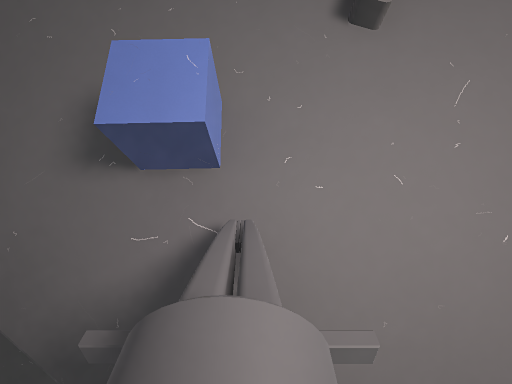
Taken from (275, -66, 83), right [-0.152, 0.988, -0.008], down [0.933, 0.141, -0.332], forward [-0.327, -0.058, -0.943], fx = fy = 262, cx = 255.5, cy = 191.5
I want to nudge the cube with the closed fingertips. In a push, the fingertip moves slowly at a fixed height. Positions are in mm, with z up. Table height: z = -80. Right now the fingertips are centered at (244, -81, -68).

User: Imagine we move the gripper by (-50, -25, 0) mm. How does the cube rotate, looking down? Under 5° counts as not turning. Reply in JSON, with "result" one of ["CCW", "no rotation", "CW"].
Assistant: {"result": "CCW"}
